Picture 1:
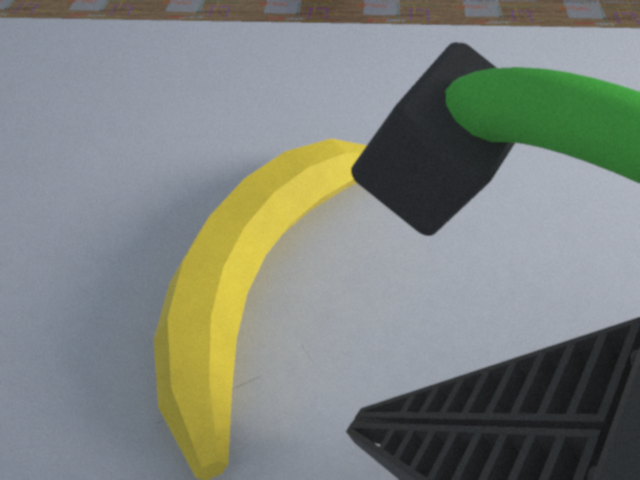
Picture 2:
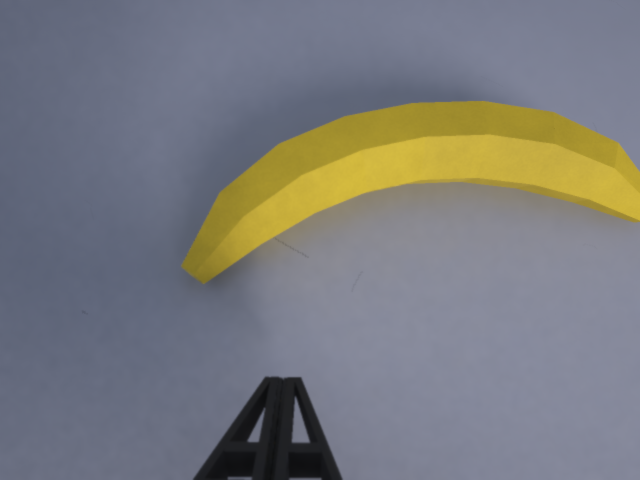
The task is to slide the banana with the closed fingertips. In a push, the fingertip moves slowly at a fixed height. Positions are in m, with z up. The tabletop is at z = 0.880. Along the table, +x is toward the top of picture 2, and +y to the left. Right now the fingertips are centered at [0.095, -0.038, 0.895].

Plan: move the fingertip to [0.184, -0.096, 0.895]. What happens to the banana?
It slides along with almost no turn.

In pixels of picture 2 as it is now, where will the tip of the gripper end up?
[440, 140]
